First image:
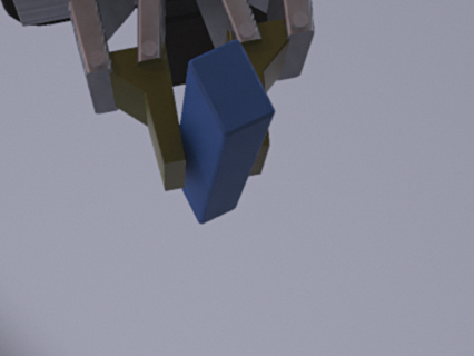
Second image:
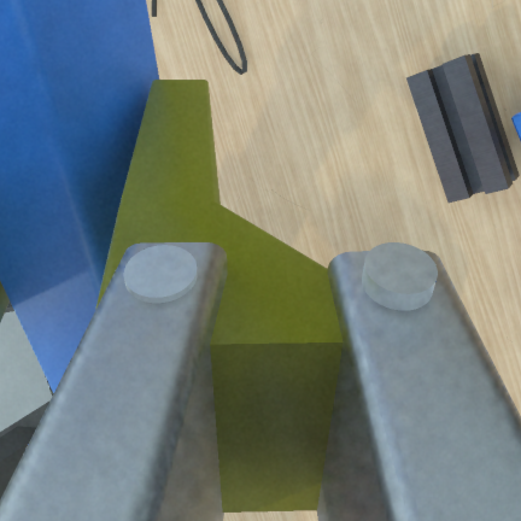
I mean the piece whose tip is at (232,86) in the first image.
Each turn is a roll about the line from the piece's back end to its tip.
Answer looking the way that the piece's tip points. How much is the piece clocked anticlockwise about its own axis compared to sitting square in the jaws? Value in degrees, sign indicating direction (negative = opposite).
-16

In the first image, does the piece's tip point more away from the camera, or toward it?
Toward
